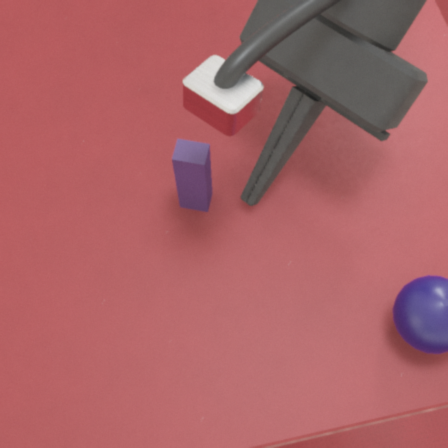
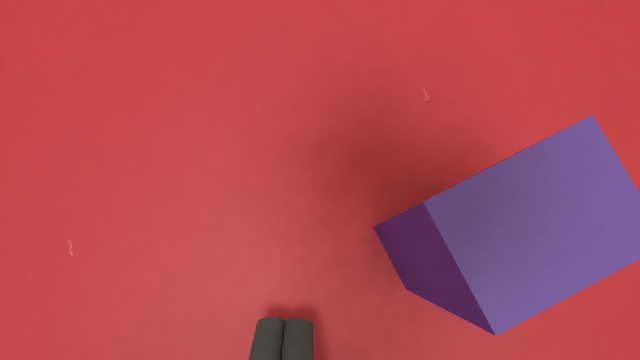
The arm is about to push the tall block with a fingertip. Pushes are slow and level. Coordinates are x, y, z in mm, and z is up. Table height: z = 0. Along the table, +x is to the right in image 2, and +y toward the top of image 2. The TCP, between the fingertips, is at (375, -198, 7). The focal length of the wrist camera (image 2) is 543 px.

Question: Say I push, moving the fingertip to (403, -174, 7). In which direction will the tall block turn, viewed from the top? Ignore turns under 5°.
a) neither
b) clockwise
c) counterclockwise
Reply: b
